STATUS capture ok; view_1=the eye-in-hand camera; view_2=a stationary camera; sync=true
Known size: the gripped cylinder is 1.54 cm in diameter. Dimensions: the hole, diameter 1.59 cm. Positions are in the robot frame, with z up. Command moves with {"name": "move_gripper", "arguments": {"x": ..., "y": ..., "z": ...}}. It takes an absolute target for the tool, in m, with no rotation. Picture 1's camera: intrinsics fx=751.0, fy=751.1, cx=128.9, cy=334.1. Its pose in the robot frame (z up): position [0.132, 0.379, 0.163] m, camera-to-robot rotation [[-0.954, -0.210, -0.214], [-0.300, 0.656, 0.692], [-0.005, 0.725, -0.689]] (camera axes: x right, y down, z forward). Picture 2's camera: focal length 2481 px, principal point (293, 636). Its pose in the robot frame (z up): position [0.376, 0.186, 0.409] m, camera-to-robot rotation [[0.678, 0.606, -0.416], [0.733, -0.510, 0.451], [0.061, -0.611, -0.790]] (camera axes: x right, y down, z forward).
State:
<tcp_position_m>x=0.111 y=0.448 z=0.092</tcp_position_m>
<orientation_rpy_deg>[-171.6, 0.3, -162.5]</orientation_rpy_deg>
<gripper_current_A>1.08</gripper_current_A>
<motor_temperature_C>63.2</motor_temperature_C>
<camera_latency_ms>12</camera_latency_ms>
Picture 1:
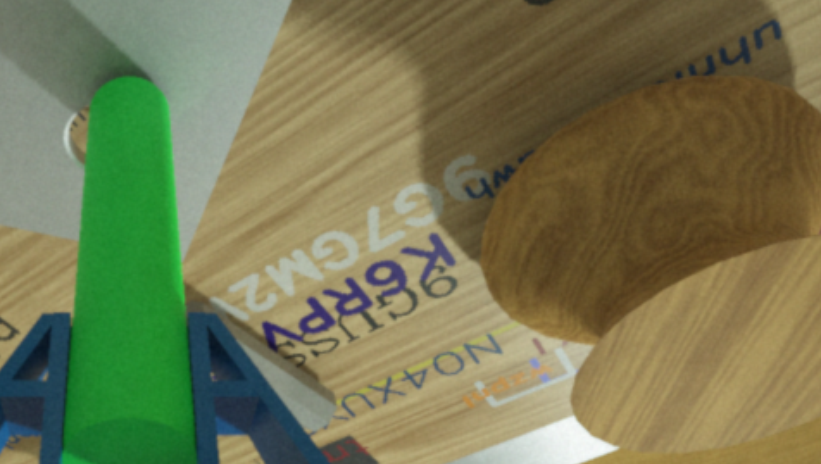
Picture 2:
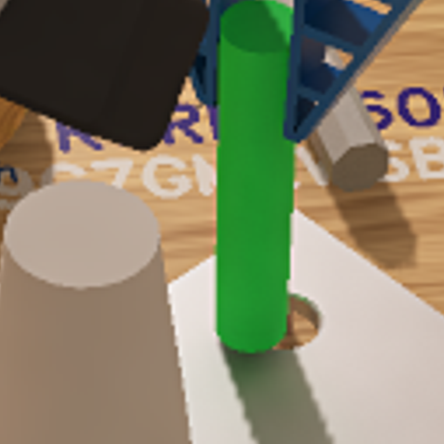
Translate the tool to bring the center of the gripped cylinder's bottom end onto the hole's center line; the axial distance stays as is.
{"name": "move_gripper", "arguments": {"x": 0.113, "y": 0.456, "z": 0.092}}
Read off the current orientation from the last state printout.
[-171.6, 0.3, -162.5]
